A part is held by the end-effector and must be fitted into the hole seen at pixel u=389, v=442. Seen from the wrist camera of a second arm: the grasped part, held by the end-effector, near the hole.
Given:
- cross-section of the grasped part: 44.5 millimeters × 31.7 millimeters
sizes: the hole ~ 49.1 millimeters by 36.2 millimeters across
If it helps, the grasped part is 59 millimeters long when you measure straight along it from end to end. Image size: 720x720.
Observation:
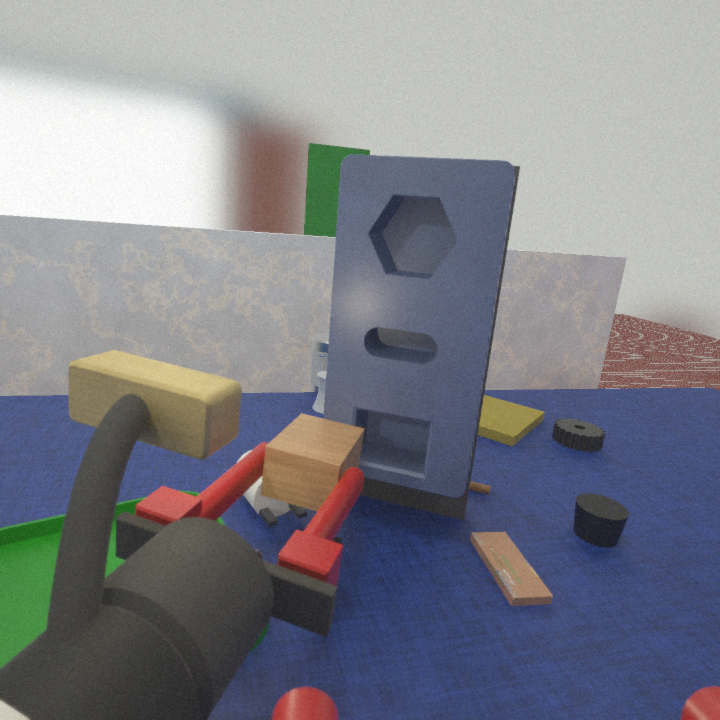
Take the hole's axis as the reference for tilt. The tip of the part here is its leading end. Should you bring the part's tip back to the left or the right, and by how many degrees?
The right, 3°
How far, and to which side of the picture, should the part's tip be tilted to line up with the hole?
3° to the right
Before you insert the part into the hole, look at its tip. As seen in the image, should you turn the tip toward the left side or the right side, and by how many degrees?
The right side, 3 degrees
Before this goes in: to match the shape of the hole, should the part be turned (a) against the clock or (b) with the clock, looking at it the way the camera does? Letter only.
a
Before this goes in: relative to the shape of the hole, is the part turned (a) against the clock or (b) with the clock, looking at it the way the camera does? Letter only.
b
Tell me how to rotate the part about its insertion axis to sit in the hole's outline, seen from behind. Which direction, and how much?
Counterclockwise, 3 degrees
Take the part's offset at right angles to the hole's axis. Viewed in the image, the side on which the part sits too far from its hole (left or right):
Left
